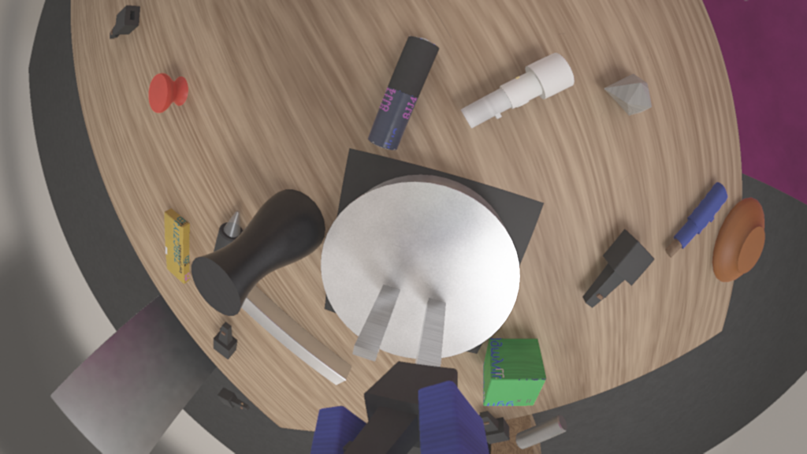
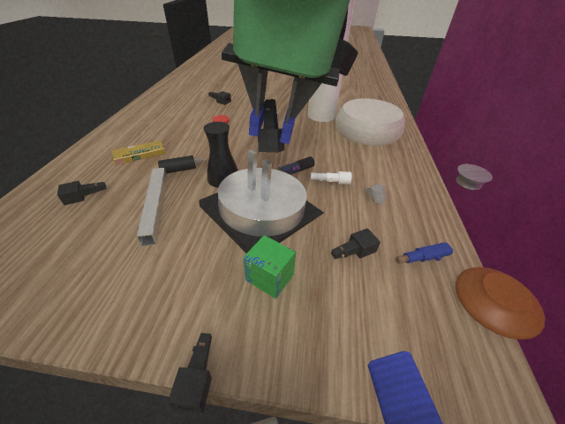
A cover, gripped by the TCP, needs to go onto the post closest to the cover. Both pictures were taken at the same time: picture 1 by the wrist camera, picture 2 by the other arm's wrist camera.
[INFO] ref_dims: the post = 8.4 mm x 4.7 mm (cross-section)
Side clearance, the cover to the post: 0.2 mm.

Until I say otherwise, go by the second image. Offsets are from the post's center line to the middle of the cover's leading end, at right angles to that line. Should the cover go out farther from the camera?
No
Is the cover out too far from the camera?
Yes
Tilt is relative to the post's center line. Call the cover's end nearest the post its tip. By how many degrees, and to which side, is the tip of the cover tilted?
5.9° to the right
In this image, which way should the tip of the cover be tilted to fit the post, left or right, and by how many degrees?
Left, 5.9 degrees
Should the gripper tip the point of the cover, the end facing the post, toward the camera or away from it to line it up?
Away from it
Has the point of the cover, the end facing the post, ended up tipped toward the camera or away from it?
Toward the camera
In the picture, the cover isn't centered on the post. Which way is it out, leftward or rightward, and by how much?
Rightward, 3.2 mm
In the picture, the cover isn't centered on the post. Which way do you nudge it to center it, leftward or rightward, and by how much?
Leftward, 3.2 mm
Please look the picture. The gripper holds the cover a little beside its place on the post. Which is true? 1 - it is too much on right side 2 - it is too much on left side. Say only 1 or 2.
1
